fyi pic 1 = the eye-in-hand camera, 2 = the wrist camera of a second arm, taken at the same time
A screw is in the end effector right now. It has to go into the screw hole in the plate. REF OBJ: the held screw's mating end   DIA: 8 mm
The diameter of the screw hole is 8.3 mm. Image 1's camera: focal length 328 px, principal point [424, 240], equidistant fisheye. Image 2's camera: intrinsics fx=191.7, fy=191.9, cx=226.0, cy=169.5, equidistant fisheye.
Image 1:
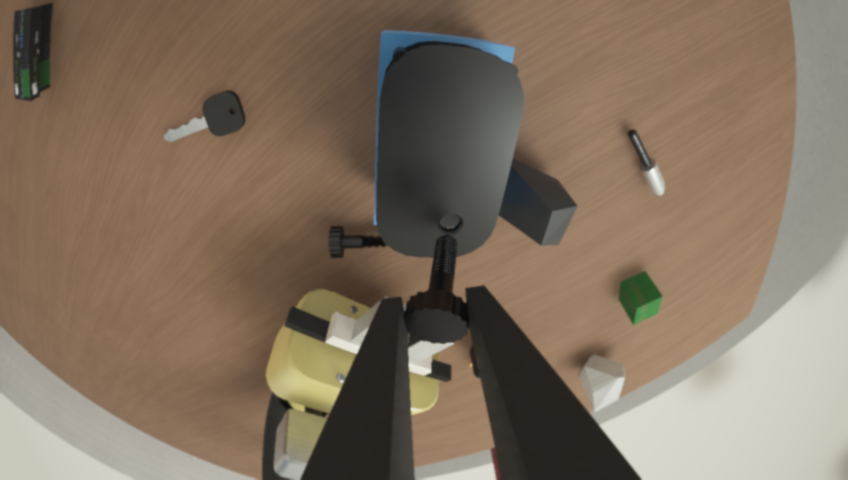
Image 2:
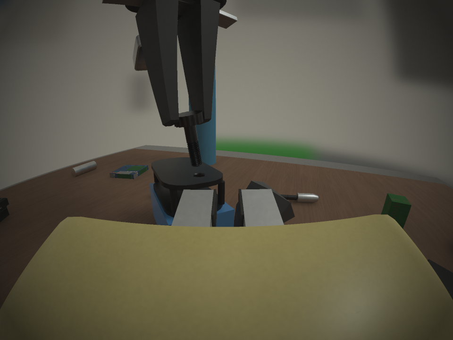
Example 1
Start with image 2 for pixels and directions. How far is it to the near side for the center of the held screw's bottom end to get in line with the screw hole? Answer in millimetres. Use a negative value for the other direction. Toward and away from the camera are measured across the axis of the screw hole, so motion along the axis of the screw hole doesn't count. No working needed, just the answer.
-2.6

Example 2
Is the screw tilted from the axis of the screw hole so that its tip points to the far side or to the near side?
far side

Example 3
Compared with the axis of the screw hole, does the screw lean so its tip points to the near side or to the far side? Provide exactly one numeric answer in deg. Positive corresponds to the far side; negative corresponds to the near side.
10
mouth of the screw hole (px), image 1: [450, 224]
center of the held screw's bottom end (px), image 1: [446, 242]
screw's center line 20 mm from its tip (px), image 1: [441, 285]
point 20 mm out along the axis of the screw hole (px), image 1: [458, 259]
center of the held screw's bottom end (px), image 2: [196, 164]
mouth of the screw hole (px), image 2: [198, 174]
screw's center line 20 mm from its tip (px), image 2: [191, 137]
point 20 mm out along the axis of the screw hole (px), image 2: [198, 147]
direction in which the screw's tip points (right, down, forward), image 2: [0.11, 0.88, 0.46]
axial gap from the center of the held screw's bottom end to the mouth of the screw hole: 8.6 mm
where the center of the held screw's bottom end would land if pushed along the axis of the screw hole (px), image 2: [196, 176]
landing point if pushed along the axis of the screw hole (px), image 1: [443, 228]

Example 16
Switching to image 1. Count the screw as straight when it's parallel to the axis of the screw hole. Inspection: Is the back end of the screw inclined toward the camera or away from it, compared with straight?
The back end is inclined 2° away from the camera.

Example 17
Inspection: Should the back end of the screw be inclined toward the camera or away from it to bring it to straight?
The back end should be inclined 2° toward the camera.
